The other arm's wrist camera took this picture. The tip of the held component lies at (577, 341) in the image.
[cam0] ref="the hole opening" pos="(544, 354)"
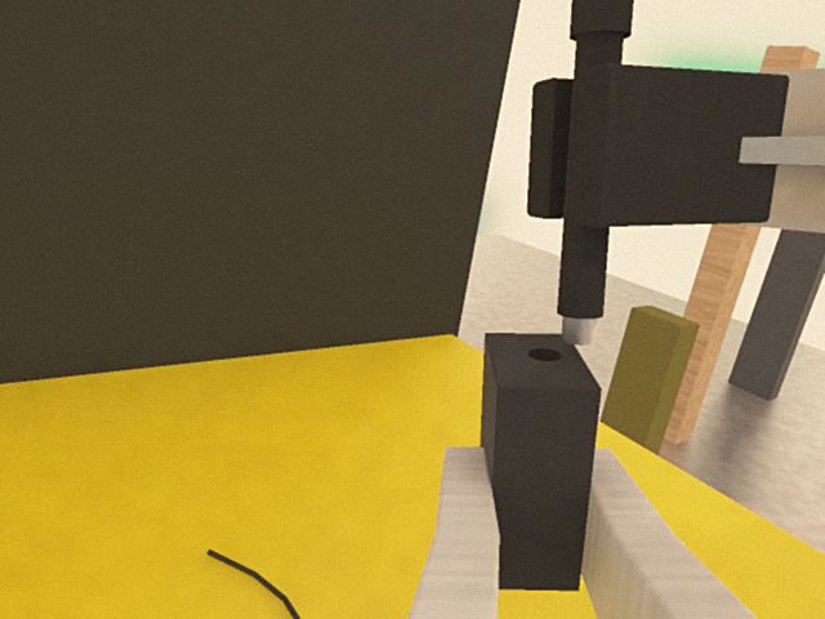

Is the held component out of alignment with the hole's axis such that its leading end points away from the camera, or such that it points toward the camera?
Toward
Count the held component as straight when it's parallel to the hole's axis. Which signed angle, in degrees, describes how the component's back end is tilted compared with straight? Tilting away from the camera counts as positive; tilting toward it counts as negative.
+4.2°
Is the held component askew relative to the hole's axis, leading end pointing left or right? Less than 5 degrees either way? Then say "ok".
ok
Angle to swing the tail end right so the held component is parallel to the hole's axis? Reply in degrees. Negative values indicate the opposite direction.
1.1
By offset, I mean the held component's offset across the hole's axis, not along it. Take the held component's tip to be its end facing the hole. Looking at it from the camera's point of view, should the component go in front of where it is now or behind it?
front
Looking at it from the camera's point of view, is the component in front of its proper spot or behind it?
behind
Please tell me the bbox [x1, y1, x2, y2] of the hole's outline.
[527, 348, 562, 361]
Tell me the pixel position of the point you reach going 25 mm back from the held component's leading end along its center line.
(588, 200)
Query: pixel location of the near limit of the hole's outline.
(543, 361)
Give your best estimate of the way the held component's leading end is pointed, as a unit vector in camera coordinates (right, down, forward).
[-0.01, 0.97, 0.25]
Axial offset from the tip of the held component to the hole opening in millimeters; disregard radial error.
1.9 mm
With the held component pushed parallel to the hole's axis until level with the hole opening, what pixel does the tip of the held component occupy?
(576, 351)
